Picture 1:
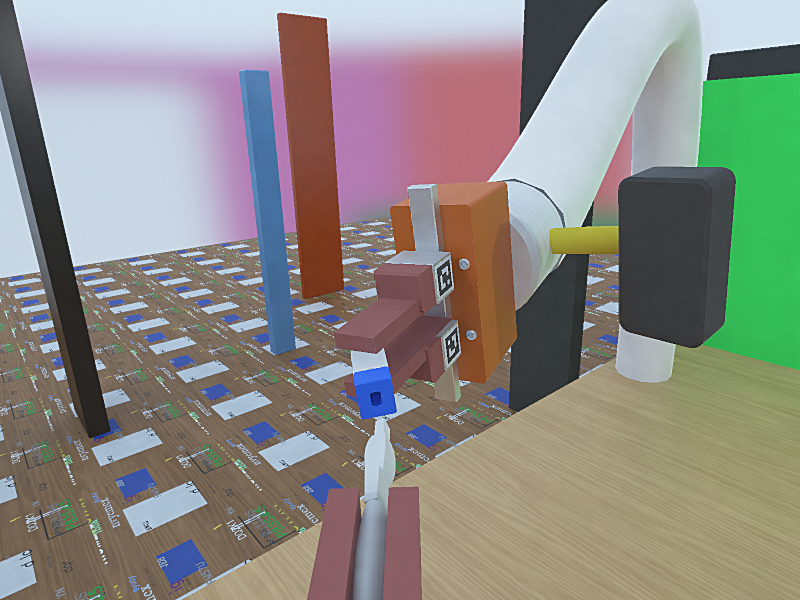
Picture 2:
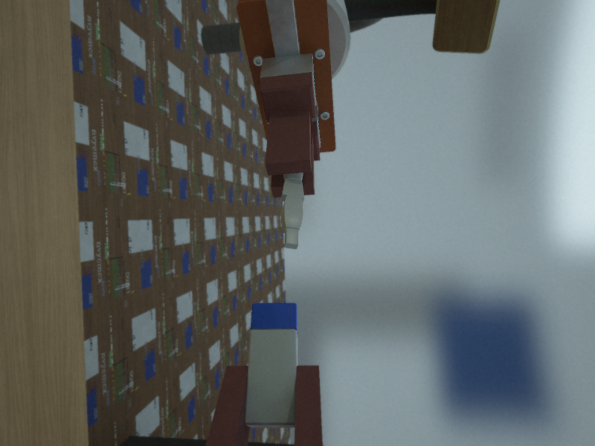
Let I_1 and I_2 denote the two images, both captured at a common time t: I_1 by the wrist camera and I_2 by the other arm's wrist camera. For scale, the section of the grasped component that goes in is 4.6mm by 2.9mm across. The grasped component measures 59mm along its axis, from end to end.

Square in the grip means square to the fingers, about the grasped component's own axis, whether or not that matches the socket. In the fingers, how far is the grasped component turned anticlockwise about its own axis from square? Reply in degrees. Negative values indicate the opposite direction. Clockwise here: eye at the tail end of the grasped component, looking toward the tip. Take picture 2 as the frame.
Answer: 19
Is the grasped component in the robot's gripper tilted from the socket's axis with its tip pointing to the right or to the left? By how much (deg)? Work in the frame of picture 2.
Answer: 1 degree left
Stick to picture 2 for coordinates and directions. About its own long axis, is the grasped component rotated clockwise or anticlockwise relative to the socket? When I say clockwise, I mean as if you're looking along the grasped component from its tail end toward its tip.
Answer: anticlockwise
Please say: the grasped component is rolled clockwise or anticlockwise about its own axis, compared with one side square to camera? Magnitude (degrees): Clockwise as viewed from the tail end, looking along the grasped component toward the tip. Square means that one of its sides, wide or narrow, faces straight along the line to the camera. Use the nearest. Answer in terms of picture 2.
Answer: Unclear from this view: probably between 0 degrees and 35 degrees anticlockwise. I'd look again from closer, or from another side.
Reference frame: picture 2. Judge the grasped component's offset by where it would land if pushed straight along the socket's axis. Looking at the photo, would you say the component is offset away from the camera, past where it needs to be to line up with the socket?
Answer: No
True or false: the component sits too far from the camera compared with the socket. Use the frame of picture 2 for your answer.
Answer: False
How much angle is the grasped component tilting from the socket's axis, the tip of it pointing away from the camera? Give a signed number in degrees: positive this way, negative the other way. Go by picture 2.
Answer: -9
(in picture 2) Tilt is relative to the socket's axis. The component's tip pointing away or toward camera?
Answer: toward
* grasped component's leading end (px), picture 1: x=382, y=426
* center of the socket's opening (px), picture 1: x=376, y=399
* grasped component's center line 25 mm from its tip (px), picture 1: x=377, y=489
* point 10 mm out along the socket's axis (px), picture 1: x=379, y=416
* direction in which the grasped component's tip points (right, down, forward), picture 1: [0.01, -0.37, 0.93]
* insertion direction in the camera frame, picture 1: [-0.15, -0.35, 0.93]
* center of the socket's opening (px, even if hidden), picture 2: x=275, y=308
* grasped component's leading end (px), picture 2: x=291, y=246
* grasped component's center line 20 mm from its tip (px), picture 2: x=292, y=203
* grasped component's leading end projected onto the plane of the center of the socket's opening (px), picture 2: x=290, y=308
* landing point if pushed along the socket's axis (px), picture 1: x=375, y=386
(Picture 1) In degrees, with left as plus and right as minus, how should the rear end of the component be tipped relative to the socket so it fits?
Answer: -9°
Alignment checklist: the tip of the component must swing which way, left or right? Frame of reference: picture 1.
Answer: left
